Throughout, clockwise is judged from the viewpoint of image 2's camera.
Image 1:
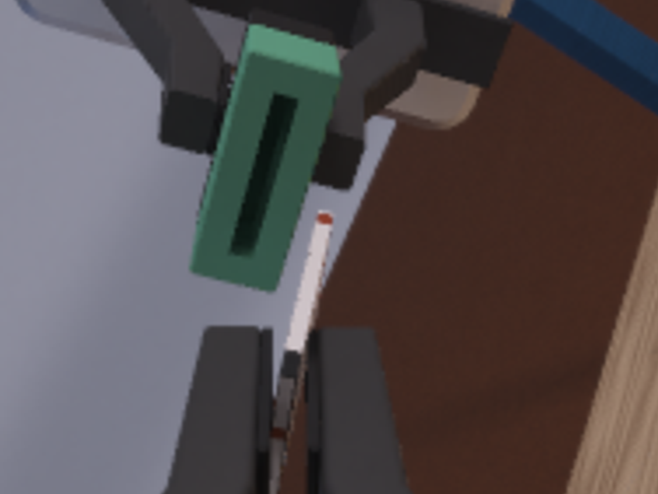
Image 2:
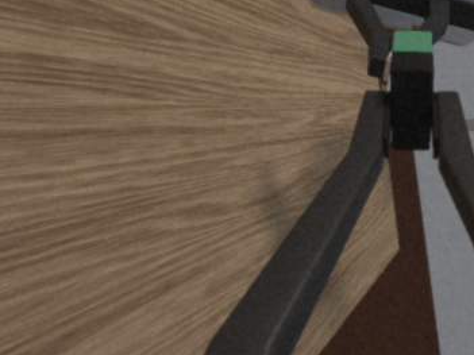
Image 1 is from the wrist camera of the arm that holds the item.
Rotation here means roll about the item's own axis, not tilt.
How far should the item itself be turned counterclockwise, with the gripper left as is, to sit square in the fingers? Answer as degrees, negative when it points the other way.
-6
